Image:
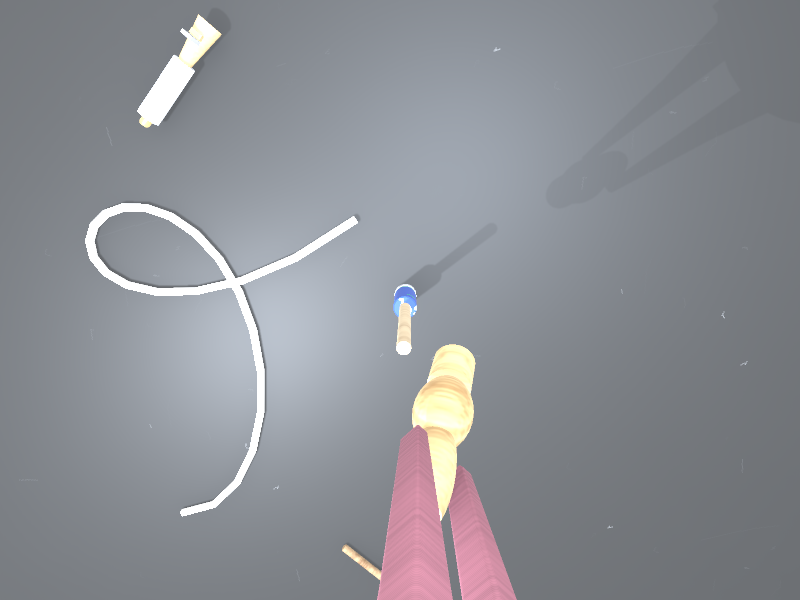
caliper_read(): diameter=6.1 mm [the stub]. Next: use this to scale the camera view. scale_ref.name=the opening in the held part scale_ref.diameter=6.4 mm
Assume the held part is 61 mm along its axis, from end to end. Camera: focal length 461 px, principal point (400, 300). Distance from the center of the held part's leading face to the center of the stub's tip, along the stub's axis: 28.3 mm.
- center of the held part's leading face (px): (454, 361)
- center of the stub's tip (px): (403, 348)
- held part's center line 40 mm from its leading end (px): (435, 445)
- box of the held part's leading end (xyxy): [434, 344, 475, 378]
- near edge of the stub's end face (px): (403, 343)
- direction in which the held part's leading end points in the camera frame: [0.23, -0.45, 0.86]
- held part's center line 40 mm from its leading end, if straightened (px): (469, 417)
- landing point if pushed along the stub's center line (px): (447, 335)

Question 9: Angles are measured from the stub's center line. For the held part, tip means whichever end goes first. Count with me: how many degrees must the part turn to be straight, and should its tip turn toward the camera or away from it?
13 degrees, away from the camera.

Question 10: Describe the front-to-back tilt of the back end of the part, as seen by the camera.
Leaning away from the camera

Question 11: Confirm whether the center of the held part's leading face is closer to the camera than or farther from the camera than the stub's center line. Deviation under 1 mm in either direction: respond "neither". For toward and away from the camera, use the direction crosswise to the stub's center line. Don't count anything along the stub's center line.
closer

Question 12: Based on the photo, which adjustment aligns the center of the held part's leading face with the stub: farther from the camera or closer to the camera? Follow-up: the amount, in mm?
farther, 3.4 mm

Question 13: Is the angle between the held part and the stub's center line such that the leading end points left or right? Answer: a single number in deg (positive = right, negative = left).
14
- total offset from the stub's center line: 18.7 mm
